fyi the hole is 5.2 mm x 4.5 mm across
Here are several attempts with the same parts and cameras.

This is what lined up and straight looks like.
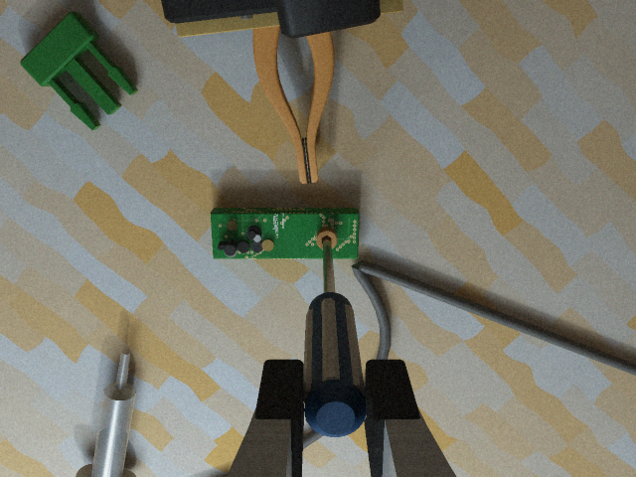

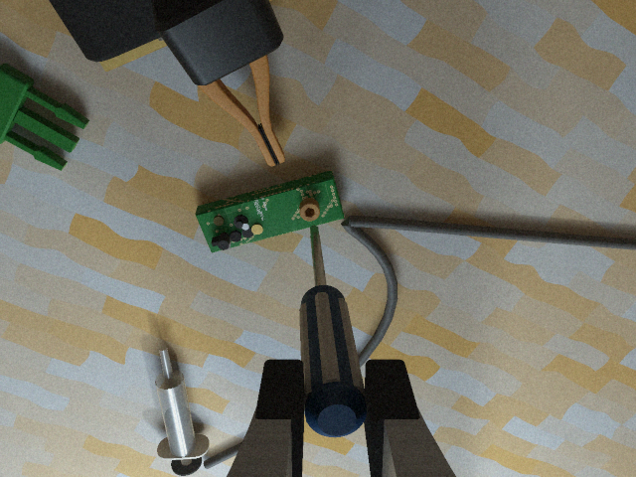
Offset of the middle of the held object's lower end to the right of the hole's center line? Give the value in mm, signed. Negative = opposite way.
1.3

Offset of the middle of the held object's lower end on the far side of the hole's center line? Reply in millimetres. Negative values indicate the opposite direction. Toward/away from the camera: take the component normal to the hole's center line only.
-0.6

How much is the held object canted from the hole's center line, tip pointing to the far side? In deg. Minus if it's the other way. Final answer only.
9

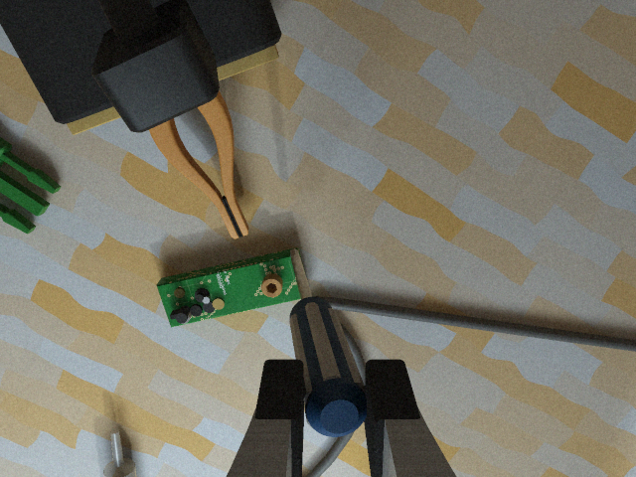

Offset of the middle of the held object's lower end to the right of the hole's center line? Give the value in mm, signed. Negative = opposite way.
7.8

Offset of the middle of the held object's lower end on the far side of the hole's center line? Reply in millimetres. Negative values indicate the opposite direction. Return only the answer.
-20.1

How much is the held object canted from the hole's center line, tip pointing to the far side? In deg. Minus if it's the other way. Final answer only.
3

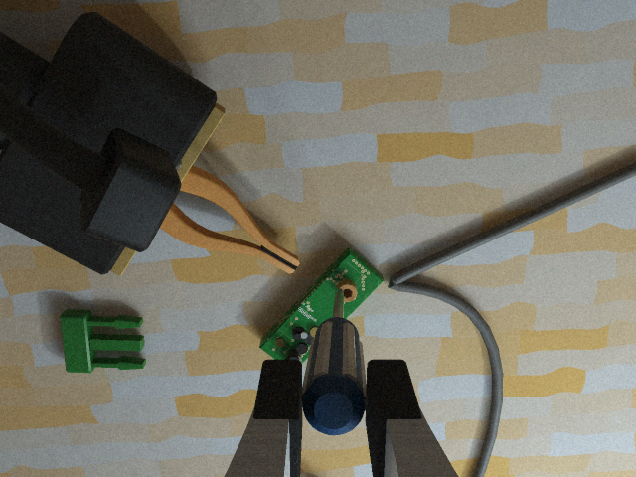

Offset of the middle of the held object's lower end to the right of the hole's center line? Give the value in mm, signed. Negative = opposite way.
-3.8

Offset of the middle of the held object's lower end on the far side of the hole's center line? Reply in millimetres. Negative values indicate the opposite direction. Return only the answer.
-6.8

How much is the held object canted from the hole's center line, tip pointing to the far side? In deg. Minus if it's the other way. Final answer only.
11

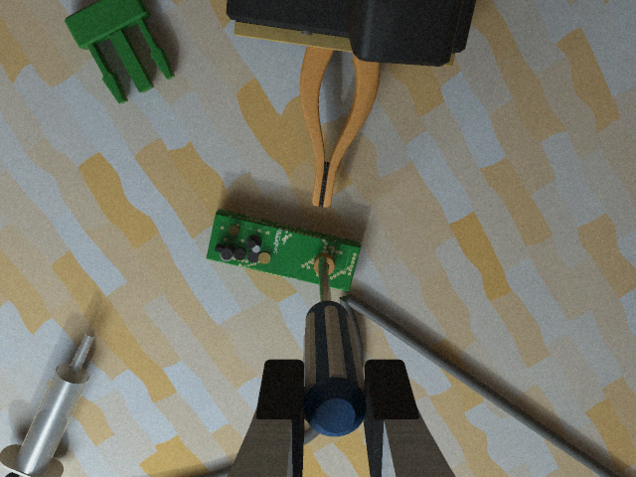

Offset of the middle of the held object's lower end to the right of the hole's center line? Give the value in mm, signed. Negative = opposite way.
-0.8

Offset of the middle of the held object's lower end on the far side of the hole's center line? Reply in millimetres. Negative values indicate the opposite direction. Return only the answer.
-3.4

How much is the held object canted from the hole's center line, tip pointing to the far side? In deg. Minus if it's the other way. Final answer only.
0

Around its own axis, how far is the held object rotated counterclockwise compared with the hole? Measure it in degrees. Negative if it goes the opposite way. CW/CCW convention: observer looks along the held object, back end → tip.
0

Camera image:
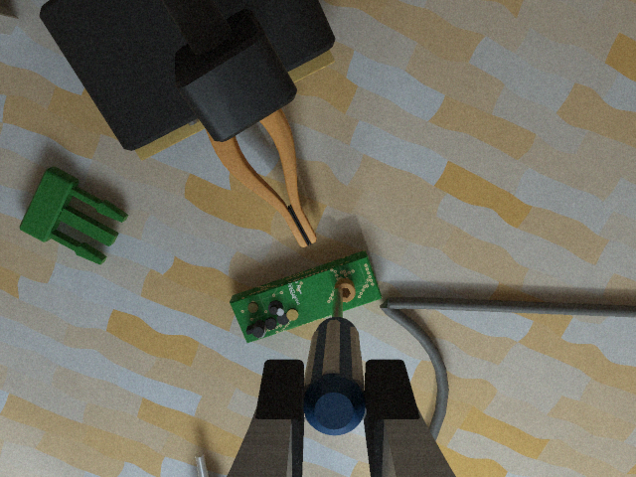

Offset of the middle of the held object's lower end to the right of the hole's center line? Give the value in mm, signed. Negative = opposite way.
-3.2

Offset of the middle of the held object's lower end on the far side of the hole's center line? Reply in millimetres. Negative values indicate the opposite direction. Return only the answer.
-0.9

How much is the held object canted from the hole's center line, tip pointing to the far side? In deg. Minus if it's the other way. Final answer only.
9

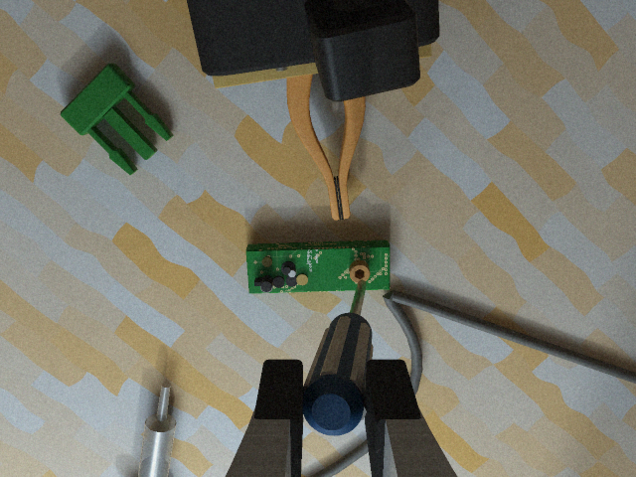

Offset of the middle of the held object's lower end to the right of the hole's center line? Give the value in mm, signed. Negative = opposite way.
0.2

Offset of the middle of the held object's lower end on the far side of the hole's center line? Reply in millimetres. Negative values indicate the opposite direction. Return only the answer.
1.1

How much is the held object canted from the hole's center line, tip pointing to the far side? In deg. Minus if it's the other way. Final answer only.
10

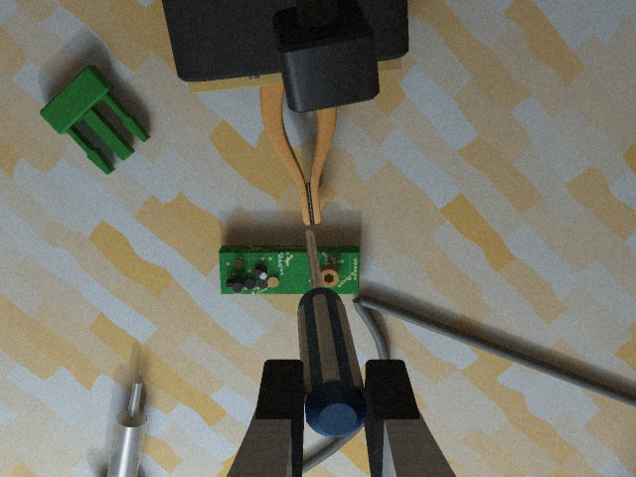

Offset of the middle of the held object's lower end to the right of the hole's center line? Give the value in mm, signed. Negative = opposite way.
-9.4

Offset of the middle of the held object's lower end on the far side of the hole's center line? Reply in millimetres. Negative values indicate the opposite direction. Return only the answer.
-28.1

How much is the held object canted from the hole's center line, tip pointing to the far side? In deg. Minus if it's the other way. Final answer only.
-2
